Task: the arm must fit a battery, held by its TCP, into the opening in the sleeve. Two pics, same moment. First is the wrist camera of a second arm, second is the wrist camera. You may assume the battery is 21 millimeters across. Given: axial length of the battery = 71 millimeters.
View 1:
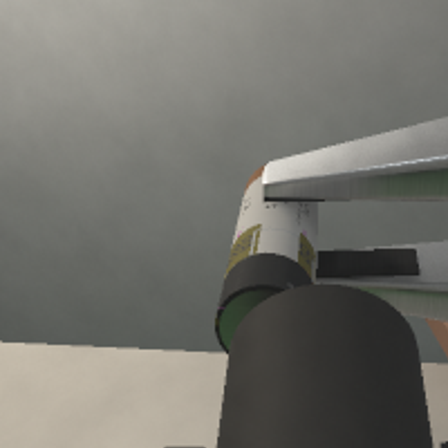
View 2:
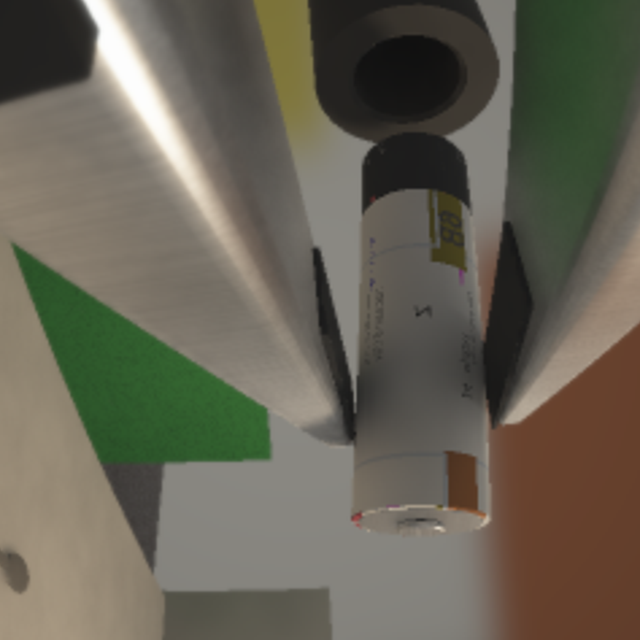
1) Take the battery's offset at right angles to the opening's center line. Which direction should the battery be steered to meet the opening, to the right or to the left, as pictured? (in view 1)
It should be steered to the right.
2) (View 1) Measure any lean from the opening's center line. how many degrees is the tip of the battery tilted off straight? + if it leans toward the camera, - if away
+6°
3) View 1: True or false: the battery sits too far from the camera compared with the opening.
True
